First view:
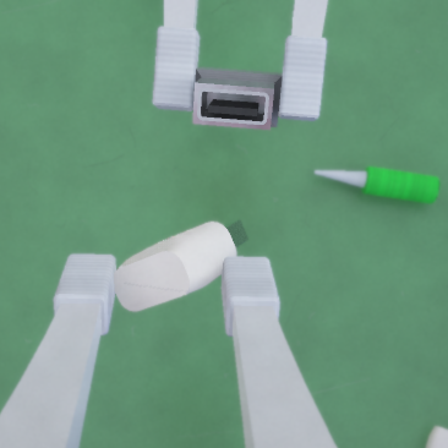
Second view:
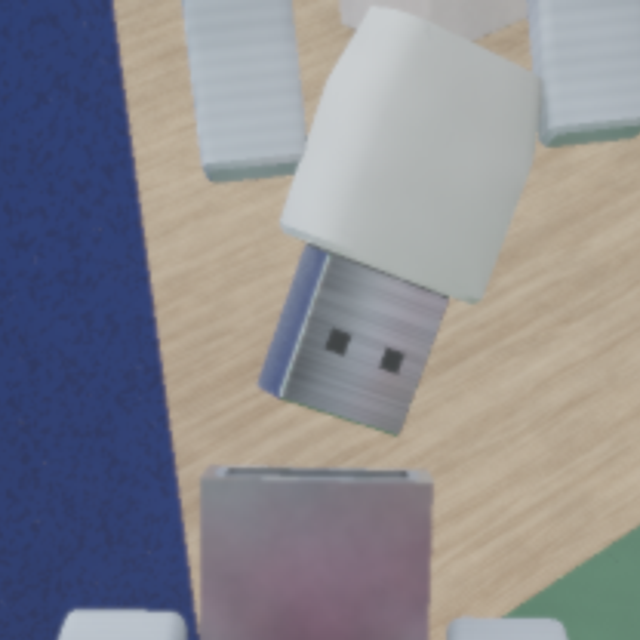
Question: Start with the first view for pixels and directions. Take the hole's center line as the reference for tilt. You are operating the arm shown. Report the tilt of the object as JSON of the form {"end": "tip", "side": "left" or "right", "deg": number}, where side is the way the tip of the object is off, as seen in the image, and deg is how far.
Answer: {"end": "tip", "side": "right", "deg": 19}

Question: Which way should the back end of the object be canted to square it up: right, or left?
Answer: It should be canted right.

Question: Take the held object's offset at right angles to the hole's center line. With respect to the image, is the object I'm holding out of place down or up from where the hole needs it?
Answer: down

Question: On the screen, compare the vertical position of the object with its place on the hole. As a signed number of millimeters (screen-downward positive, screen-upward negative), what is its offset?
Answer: +26 mm

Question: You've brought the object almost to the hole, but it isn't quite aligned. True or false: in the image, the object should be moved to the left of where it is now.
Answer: False

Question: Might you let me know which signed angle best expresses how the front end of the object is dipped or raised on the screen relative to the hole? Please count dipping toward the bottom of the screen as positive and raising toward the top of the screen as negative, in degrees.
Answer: +2°

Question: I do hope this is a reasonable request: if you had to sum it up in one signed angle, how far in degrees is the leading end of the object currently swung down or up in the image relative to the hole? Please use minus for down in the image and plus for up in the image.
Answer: -2°

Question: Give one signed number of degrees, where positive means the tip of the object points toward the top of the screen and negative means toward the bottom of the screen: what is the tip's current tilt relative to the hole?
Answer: -2

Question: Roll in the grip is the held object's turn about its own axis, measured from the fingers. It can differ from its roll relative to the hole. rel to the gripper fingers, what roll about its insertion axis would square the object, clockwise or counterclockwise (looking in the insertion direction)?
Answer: clockwise

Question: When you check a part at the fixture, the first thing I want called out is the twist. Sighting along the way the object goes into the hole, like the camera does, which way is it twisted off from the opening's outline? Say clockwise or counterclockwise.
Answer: counterclockwise
